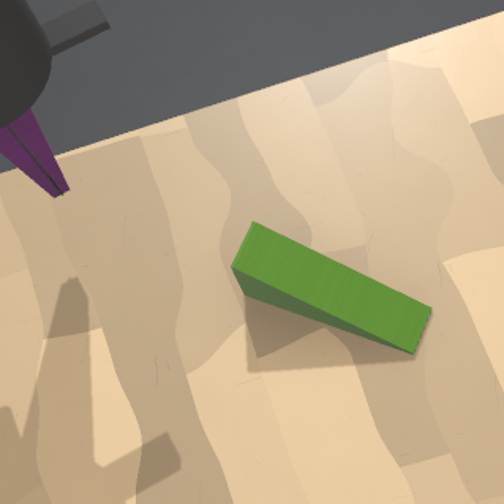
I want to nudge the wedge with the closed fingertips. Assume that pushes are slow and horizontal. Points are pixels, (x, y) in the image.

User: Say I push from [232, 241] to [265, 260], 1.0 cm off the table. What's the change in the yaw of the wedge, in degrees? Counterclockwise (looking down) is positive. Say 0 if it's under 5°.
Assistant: 0
